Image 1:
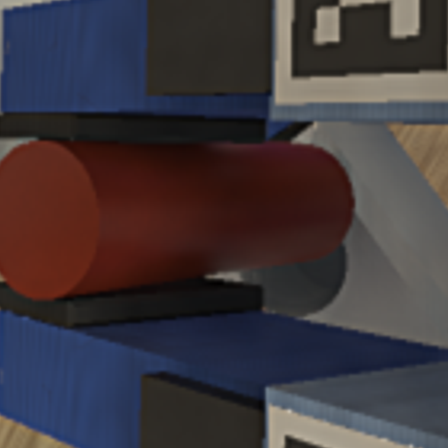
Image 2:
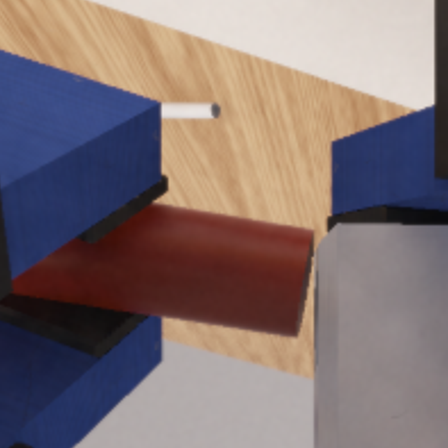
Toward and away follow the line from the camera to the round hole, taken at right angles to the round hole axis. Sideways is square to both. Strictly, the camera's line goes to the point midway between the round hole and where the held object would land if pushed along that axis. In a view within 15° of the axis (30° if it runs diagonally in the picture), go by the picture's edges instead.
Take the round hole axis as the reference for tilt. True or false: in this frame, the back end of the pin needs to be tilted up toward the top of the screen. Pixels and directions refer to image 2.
False
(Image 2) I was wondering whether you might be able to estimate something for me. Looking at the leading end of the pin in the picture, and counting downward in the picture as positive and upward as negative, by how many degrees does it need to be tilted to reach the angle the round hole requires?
-9°
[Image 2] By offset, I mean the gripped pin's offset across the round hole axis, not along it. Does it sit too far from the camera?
No.
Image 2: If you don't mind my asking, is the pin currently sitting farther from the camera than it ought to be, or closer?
closer
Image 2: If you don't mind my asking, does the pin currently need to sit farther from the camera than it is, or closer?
farther
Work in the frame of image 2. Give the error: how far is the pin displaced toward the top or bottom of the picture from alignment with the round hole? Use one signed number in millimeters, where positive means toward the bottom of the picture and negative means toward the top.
-4.3 mm
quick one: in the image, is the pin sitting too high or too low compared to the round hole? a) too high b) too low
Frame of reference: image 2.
a
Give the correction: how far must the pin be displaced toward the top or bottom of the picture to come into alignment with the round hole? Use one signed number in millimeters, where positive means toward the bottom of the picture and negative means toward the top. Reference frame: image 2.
+4.3 mm
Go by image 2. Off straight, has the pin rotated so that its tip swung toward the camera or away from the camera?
Toward the camera
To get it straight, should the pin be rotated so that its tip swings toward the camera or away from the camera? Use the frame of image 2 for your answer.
Away from the camera
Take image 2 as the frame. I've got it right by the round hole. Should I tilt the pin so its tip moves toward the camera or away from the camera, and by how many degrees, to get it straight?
Tip away from the camera, 5°
